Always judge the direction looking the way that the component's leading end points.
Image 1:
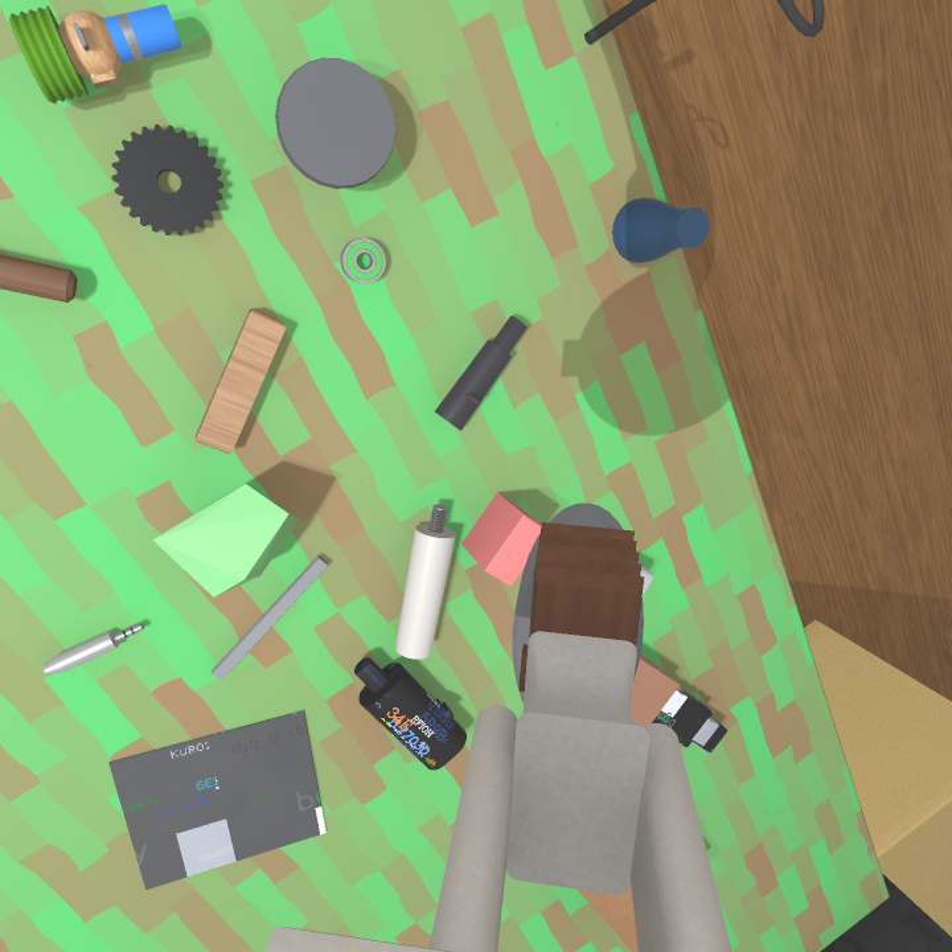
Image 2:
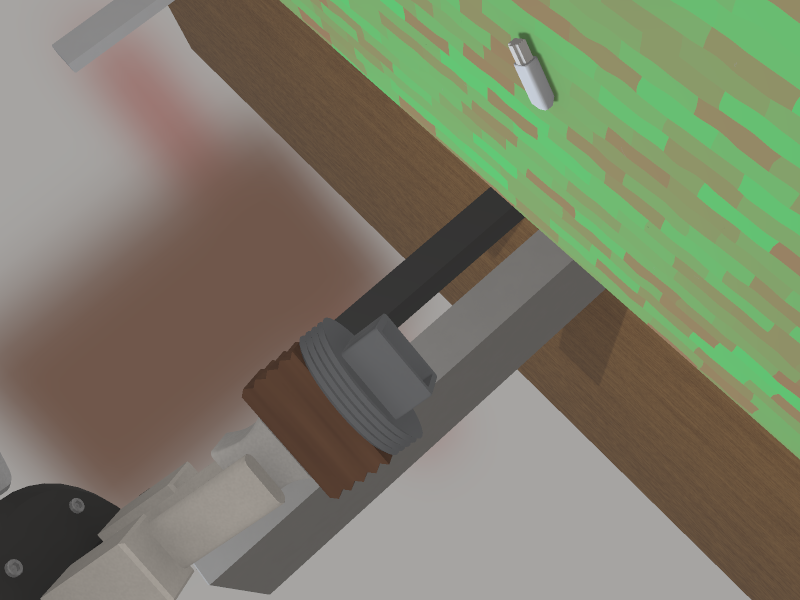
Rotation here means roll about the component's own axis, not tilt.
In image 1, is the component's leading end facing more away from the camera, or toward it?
Away
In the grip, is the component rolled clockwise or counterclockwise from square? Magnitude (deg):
0°
